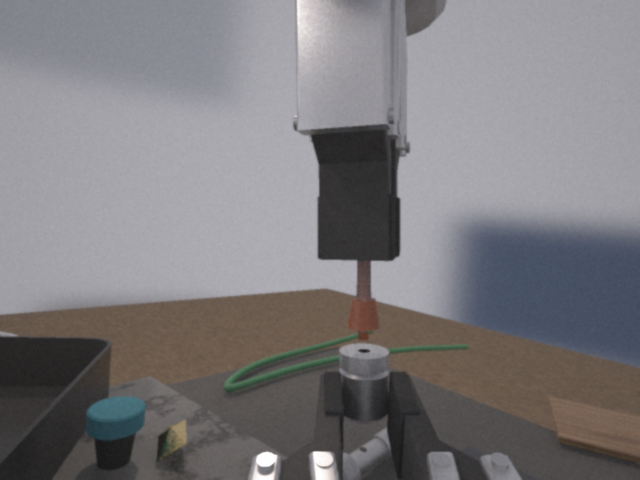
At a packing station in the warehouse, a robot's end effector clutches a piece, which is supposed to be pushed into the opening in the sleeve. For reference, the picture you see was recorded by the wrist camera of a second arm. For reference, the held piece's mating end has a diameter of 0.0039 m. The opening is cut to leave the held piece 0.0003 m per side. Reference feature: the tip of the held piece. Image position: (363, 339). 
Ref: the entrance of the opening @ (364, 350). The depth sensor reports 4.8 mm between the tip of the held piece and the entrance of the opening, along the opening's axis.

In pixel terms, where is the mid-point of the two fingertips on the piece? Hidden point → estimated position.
(360, 257)

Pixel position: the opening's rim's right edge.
(370, 351)

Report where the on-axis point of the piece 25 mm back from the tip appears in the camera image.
(364, 270)

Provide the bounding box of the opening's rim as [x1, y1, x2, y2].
[358, 348, 370, 352]

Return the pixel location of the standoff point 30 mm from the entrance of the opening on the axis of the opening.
(364, 269)

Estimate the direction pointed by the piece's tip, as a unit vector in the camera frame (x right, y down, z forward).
[-0.01, 1.00, 0.04]

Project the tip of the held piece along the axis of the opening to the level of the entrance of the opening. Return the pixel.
(363, 352)

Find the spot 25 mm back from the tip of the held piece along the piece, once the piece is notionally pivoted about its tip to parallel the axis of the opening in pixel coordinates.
(364, 270)

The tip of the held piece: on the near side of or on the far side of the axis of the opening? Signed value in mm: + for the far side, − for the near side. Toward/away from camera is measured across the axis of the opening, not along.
-1.6

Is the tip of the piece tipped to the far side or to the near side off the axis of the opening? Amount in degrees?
0°

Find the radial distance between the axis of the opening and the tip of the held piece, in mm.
1.7 mm
